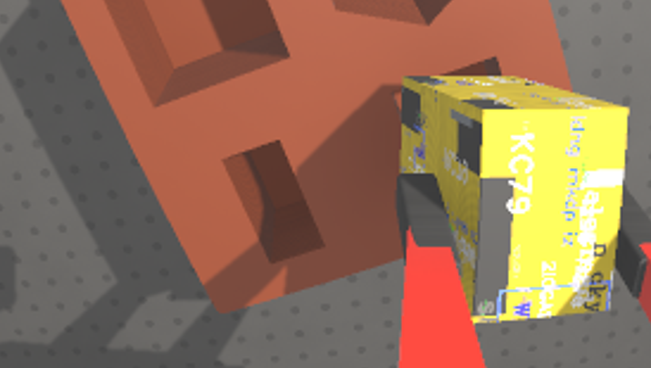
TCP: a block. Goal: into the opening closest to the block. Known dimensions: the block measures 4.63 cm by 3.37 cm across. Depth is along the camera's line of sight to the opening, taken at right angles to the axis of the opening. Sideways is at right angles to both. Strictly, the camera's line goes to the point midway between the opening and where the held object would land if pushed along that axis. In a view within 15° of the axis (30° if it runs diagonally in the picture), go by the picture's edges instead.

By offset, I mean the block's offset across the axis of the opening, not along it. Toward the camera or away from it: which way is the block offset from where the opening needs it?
Toward
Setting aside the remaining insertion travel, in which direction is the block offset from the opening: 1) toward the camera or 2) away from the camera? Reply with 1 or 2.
1
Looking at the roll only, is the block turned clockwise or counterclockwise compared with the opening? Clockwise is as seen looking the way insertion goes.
Clockwise
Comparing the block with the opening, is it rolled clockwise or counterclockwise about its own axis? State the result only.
Clockwise
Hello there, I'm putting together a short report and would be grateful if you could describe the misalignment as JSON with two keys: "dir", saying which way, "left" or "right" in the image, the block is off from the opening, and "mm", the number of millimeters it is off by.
{"dir": "left", "mm": 4.3}
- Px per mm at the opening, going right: 3.1
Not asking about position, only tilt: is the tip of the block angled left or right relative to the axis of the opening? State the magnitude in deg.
12 degrees left
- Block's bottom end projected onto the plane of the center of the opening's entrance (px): (447, 135)
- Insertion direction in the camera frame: [0.00, -0.40, 0.92]
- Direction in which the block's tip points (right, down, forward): [-0.12, -0.17, 0.98]
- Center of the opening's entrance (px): (465, 140)
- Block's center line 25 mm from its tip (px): (482, 170)
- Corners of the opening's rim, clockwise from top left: (390, 92), (496, 55), (532, 184), (434, 217)
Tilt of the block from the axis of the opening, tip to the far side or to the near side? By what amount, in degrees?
9 degrees to the far side
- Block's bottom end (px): (455, 152)
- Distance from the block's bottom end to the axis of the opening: 5.9 mm
